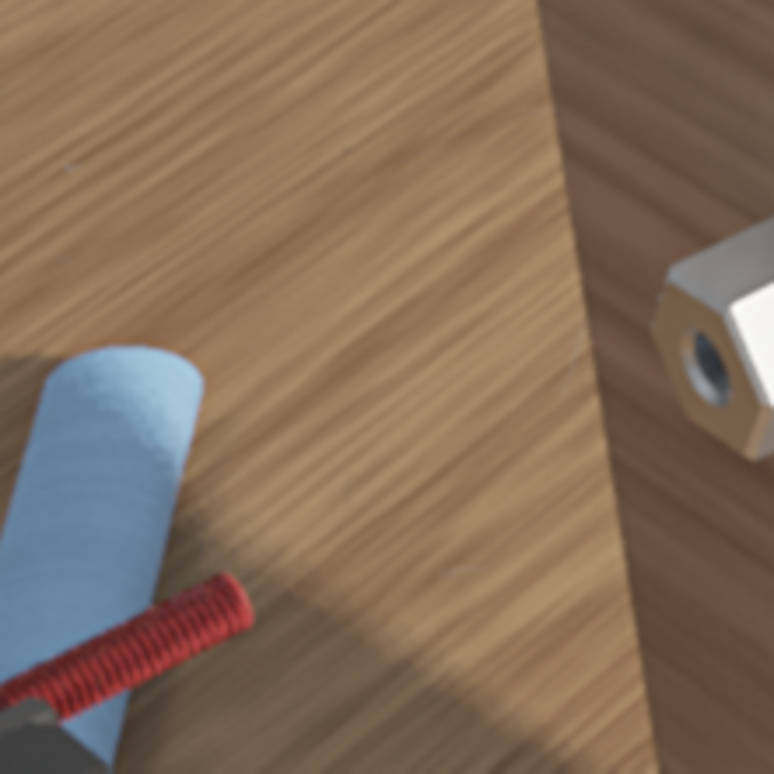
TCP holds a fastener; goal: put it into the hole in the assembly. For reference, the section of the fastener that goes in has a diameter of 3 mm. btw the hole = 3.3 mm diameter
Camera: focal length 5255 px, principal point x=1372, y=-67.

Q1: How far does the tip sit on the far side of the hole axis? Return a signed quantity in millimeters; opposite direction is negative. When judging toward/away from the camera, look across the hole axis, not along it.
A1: -0.1
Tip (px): x=235, y=600
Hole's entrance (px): x=705, y=367
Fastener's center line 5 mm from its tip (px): x=138, y=649
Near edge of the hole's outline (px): x=719, y=360
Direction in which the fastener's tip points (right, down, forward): [0.74, -0.36, 0.56]

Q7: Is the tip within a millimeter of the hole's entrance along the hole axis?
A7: No
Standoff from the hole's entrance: 25.9 mm
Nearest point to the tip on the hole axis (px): x=235, y=601
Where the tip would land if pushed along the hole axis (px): x=705, y=365
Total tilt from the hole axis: 0°
